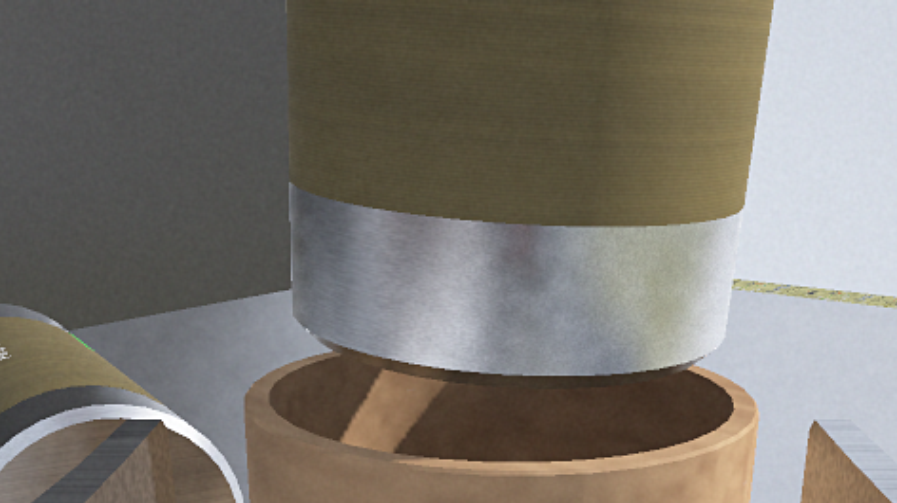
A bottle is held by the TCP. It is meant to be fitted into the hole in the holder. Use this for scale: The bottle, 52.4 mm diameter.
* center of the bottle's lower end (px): (507, 328)

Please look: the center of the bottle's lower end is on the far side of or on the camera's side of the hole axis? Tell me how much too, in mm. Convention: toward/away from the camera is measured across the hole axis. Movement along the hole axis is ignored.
0 mm
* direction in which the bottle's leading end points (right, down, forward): [-0.06, 0.91, 0.41]
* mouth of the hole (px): (501, 390)
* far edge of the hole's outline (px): (502, 341)

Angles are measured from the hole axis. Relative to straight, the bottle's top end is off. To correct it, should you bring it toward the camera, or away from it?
away
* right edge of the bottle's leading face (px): (702, 340)
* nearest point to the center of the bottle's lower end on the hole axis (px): (502, 328)
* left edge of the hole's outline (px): (273, 385)
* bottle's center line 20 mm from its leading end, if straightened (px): (511, 158)

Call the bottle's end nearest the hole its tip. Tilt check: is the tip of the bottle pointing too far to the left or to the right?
left
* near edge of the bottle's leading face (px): (505, 387)
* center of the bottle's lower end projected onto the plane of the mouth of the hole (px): (505, 389)
